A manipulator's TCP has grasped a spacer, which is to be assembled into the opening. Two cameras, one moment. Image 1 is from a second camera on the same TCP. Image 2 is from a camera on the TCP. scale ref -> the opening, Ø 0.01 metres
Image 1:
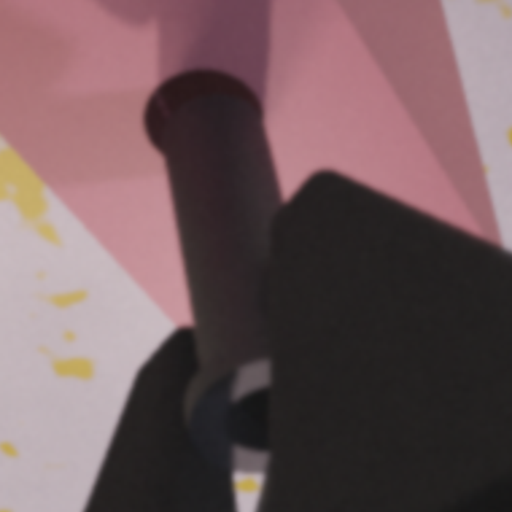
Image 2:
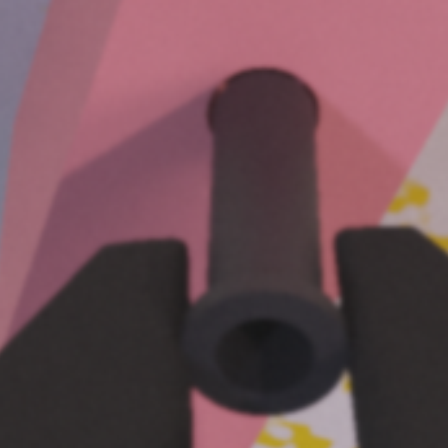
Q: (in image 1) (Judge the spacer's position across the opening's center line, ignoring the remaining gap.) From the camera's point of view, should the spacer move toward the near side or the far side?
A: Toward the near side.
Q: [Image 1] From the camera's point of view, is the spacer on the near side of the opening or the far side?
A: The far side.
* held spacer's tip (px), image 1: (214,139)
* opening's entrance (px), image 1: (203,121)
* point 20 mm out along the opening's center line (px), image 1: (211,282)
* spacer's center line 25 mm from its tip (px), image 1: (259,353)
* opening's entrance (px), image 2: (263,115)
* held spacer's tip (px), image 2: (264,117)
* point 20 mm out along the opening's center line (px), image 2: (275,270)
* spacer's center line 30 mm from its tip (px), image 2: (265,343)
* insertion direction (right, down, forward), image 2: [-0.10, -0.75, 0.65]
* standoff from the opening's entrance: 1.6 mm
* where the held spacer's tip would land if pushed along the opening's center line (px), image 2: (263,105)
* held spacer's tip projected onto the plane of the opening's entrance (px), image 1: (213,127)
